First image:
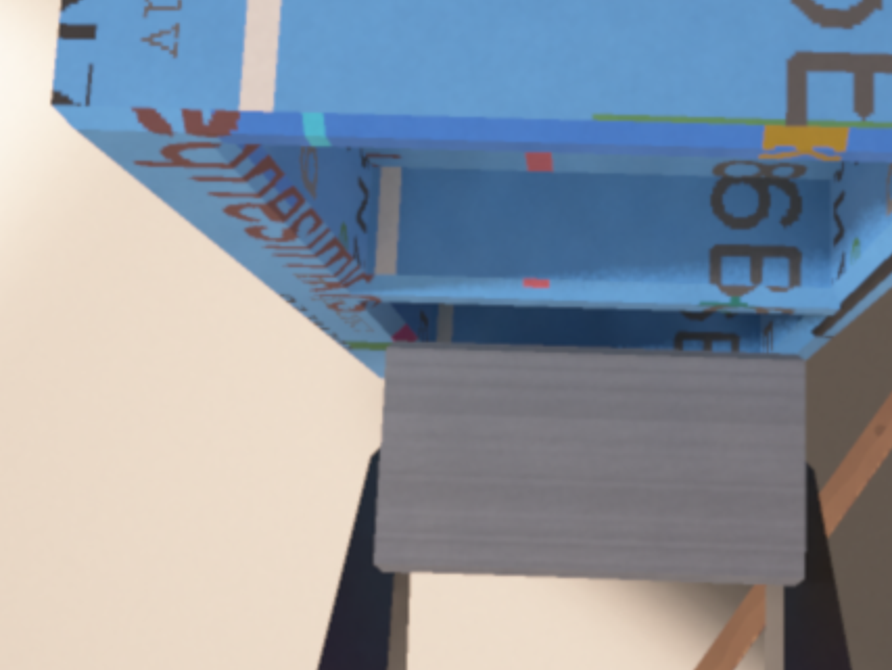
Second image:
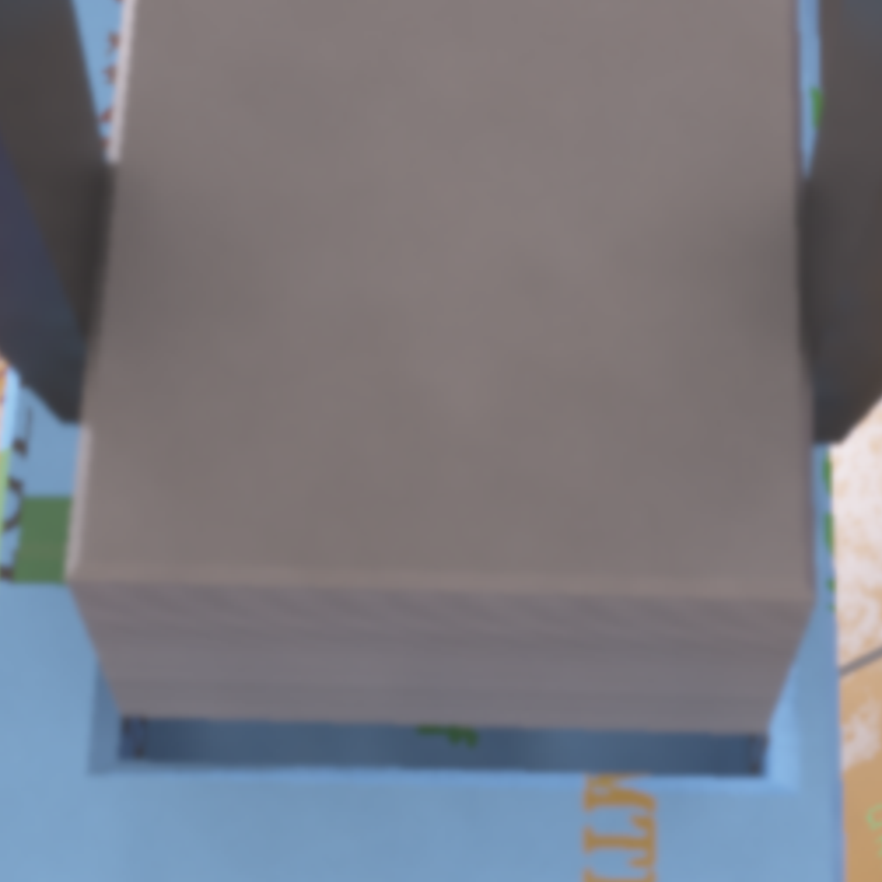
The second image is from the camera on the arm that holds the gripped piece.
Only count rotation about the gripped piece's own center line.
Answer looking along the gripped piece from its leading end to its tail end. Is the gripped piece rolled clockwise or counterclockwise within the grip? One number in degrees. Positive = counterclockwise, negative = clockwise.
0.0
